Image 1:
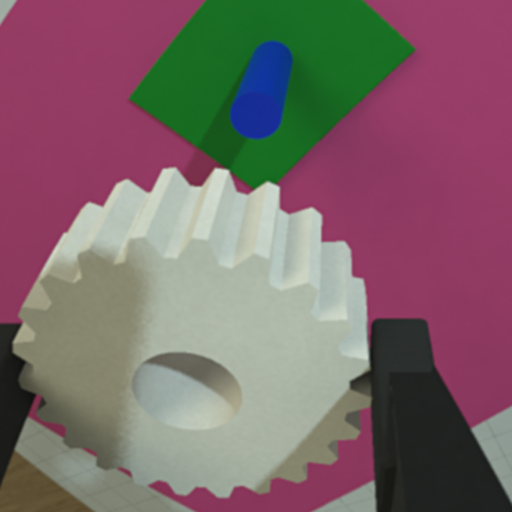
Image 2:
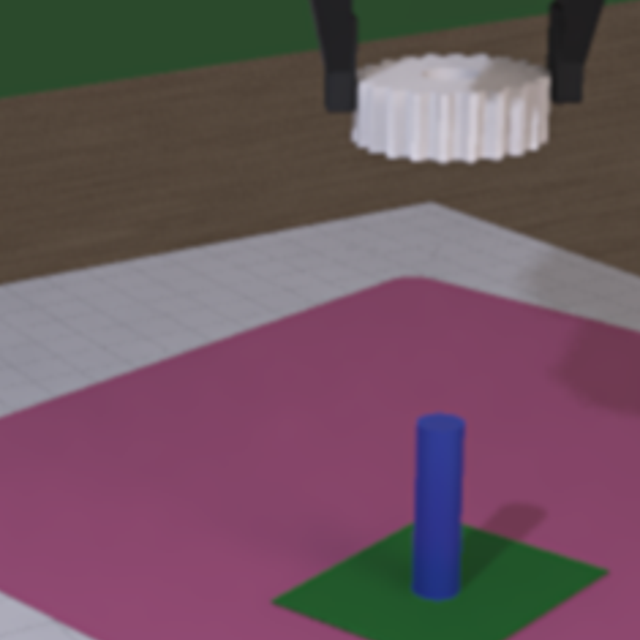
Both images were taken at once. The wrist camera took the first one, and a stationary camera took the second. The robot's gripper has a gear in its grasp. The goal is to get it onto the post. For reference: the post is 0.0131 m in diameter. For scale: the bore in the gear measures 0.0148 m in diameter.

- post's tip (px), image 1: [255, 115]
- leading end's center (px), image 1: [204, 312]
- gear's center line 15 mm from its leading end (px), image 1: [188, 384]
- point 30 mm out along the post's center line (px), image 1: [241, 167]
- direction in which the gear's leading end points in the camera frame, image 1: [0.00, -0.70, 0.71]
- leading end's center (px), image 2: [449, 138]
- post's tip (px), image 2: [440, 422]
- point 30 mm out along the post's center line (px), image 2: [443, 317]
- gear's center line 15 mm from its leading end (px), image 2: [450, 80]
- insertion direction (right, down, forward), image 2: [0.06, 0.93, 0.36]
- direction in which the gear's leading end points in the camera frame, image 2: [0.06, 0.93, 0.36]
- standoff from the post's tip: 78.6 mm
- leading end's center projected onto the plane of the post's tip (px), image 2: [440, 421]
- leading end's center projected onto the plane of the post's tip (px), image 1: [256, 116]
